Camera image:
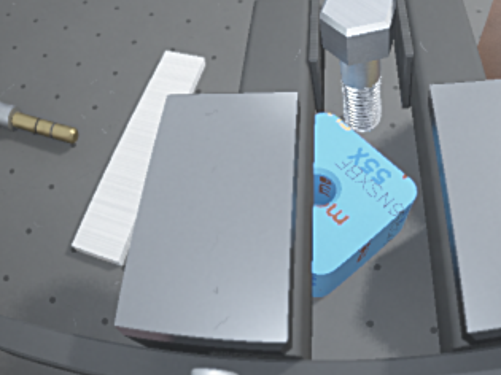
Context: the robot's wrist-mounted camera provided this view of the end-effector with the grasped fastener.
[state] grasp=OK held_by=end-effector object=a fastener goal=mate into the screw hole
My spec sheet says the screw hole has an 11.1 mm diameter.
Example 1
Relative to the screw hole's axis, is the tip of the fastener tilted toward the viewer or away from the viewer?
away
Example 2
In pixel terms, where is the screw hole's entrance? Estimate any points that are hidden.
(317, 187)
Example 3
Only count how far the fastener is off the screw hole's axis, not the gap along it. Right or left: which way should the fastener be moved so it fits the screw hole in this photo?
left
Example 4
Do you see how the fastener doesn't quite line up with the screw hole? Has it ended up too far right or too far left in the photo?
It's ended up too far right.
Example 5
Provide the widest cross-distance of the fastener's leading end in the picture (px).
35 px
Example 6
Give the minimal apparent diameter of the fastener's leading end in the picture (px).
28 px
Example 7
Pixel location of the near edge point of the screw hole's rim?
(315, 203)
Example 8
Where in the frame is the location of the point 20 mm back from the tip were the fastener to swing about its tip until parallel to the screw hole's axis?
(371, 68)
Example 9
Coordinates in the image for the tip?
(362, 118)
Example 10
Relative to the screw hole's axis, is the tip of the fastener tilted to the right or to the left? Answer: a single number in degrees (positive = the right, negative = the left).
7
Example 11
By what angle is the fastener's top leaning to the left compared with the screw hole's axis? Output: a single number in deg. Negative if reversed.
7
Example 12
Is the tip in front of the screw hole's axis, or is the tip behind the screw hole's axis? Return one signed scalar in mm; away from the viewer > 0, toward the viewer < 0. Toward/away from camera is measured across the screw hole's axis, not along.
10.8
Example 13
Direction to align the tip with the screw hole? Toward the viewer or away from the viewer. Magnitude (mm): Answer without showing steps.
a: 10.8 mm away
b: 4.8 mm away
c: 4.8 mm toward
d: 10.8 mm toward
d
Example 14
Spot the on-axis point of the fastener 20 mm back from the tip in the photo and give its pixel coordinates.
(360, 69)
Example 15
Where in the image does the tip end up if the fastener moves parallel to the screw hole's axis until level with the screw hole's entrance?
(354, 161)
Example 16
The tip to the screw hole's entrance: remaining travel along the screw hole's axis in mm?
22.3 mm
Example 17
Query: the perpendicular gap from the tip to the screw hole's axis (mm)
14.6 mm
